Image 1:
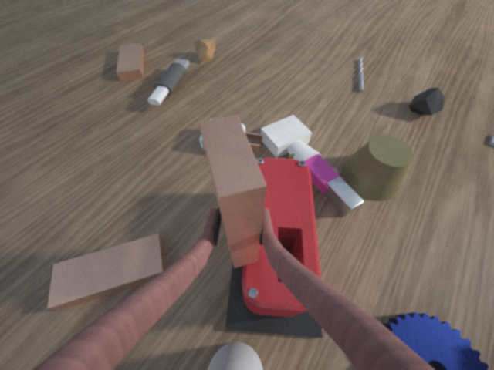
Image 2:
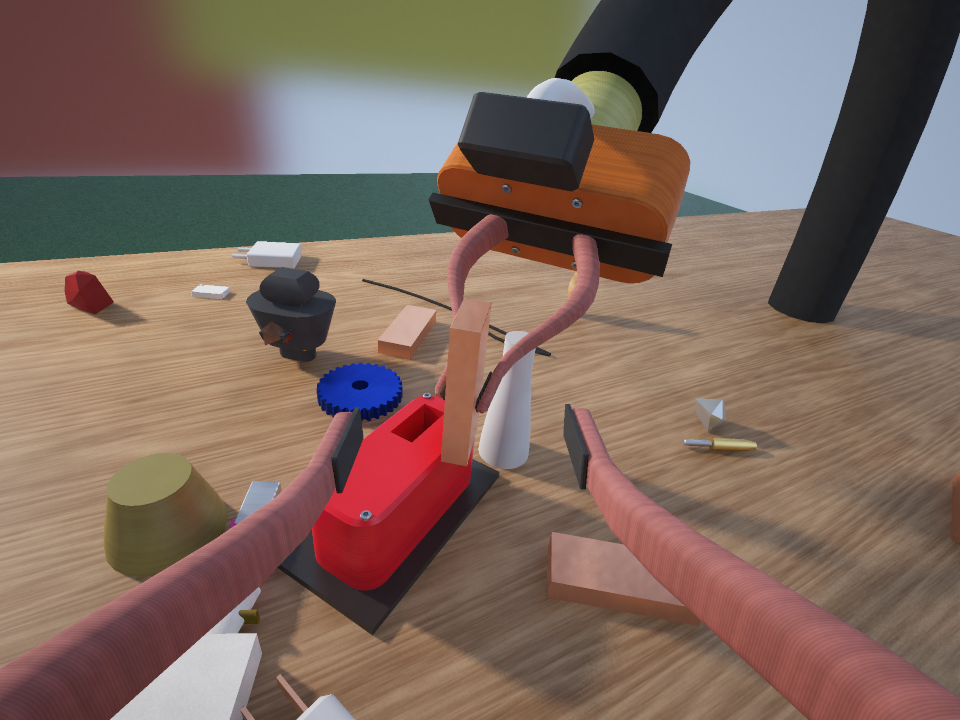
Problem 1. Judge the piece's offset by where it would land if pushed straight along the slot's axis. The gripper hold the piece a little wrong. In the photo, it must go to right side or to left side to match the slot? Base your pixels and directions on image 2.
Left side

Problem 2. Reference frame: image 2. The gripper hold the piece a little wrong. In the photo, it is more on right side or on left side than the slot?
Right side

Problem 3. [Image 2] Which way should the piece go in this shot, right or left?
It should go left.

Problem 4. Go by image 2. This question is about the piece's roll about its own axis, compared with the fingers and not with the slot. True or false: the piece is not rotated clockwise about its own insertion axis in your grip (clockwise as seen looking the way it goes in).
True

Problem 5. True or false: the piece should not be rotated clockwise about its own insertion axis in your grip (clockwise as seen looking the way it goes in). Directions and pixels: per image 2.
False

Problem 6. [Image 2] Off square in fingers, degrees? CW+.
-16°

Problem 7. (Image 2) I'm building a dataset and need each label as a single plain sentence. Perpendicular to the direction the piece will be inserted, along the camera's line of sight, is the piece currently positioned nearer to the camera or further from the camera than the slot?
It is positioned nearer to the camera.

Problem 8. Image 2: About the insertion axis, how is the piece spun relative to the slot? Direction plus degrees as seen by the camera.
CCW 21°

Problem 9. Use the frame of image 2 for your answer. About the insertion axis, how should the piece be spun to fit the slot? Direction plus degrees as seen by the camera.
CW 21°

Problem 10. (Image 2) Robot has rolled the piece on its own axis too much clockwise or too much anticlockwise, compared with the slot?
anticlockwise
